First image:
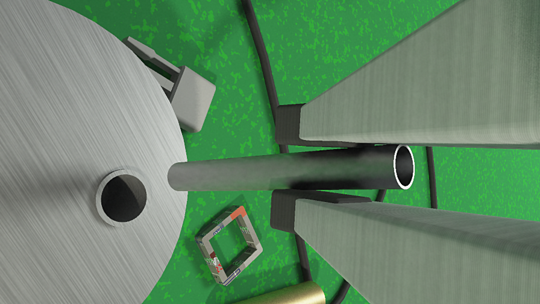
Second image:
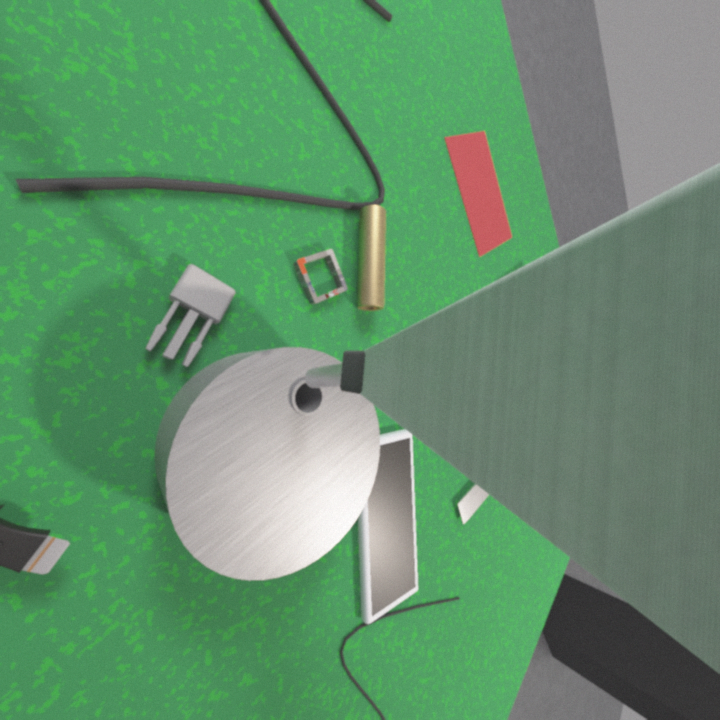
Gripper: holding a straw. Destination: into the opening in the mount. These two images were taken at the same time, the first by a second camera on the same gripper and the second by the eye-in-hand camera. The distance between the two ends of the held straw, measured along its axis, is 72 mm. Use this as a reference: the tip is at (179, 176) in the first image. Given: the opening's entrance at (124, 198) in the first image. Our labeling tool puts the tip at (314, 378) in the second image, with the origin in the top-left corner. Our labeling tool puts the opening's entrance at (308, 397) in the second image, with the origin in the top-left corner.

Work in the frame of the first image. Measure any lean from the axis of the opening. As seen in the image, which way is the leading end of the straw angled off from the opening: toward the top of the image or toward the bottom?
bottom
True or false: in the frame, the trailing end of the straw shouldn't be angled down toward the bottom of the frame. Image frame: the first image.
False
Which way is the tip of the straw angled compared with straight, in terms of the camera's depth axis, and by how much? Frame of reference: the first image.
Toward the camera, 4°
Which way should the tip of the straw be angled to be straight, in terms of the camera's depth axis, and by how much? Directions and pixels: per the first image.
Away from the camera, 4°
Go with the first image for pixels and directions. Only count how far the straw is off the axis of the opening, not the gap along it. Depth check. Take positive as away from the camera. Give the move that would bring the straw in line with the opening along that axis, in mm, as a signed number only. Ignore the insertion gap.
-9
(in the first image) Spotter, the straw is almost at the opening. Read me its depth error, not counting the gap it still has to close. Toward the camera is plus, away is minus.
-9 mm
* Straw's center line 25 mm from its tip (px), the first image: (236, 174)
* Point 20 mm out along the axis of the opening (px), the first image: (156, 202)
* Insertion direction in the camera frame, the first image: [-0.68, 0.03, 0.73]
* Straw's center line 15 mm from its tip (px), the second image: (331, 375)
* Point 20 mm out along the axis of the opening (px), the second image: (330, 400)
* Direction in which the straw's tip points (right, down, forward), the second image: [-0.57, 0.10, 0.81]
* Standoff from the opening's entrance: 16 mm
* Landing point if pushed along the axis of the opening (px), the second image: (297, 377)
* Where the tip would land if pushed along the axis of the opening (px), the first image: (153, 175)
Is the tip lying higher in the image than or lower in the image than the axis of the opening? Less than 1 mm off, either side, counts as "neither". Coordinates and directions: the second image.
Higher
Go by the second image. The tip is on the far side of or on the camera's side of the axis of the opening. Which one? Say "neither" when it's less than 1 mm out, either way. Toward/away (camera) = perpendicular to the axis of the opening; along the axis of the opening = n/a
Camera's side
